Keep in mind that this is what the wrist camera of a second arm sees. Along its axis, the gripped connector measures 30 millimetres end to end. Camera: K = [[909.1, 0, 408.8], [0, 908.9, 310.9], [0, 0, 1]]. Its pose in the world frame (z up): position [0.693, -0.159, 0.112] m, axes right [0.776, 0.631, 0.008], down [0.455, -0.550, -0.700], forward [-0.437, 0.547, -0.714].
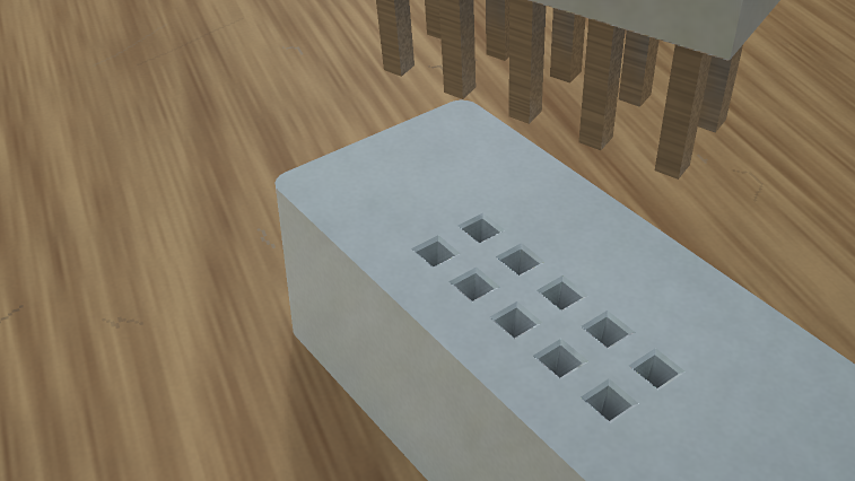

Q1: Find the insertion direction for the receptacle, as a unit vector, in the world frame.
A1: [0.00, 0.00, -1.00]
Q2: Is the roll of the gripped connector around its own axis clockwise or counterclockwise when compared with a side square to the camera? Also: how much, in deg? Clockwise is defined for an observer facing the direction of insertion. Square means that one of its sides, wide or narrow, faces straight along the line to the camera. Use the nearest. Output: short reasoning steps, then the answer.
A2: Across its bottom, its midline runs from (412, 46) to (703, 148)
Square to the camera, that would run from (381, 91) to (718, 95)
So it's rolled about 30° clockwise
Answer: Clockwise, 30°
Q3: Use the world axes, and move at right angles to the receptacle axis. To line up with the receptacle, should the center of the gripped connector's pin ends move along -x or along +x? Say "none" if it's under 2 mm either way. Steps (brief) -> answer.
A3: Move right ≈ 2.7 mm, along [0.88, 0.47, 0.00]
Move farther from the camera ≈ -0.4 mm, along [-0.47, 0.88, 0.00]
x: 2.7 × 0.88 + -0.4 × -0.47 = 2.6 mm
Answer: +x
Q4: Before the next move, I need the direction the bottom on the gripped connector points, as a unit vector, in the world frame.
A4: [0.03, 0.10, -0.99]
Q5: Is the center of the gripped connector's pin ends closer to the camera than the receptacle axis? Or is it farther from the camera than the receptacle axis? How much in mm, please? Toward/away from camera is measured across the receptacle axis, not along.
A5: Farther, 0.4 mm
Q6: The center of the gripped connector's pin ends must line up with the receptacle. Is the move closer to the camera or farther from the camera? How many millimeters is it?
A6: Closer, 0.4 mm
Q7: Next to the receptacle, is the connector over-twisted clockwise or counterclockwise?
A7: counterclockwise
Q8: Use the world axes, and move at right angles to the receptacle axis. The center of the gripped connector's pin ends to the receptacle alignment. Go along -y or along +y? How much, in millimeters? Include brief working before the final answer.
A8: Move right ≈ 2.7 mm, along [0.88, 0.47, 0.00]
Move farther from the camera ≈ -0.4 mm, along [-0.47, 0.88, 0.00]
y: 2.7 × 0.47 + -0.4 × 0.88 = 0.9 mm
Answer: +y, 0.9 mm
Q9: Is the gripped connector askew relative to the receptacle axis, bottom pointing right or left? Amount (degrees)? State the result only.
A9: Right, 4°
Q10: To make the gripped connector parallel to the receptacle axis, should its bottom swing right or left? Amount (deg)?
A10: Left, 4°
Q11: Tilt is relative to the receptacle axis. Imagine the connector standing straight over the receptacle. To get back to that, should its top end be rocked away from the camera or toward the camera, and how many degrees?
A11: Away from the camera, 4 degrees.
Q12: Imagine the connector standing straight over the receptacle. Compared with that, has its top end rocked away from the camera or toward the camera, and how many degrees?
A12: Toward the camera, 4 degrees.
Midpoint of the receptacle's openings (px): (539, 306)
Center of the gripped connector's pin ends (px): (545, 93)
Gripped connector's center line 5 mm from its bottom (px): (547, 51)
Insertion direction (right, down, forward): [-0.01, 0.70, 0.71]
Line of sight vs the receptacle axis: 45°
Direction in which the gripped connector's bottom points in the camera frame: [0.08, 0.66, 0.75]
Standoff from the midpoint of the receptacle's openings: 30.2 mm
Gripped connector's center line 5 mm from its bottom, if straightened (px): (551, 49)
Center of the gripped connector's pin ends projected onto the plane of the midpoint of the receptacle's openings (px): (518, 300)
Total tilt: 6°
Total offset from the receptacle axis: 2.7 mm
